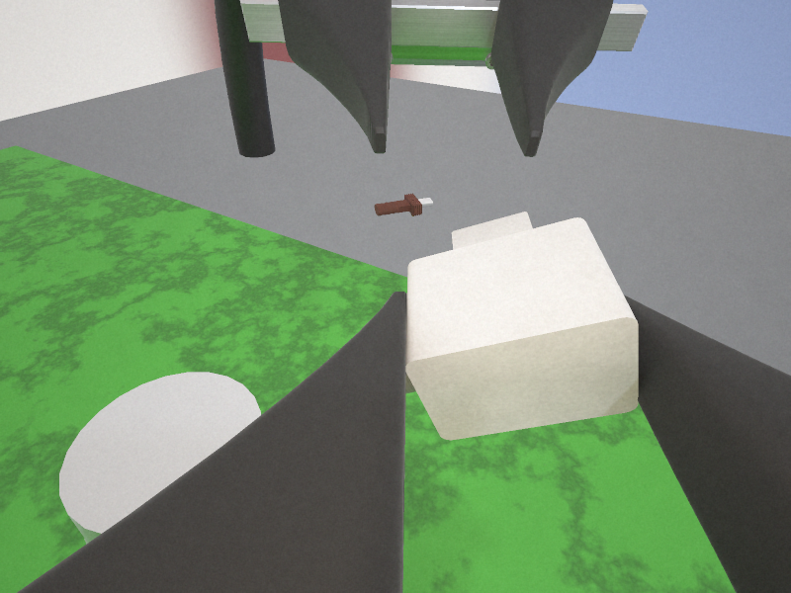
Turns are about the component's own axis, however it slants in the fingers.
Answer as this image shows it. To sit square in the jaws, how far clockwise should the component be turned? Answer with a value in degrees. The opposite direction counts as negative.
+19
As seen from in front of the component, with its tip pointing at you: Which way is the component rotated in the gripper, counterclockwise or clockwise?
clockwise
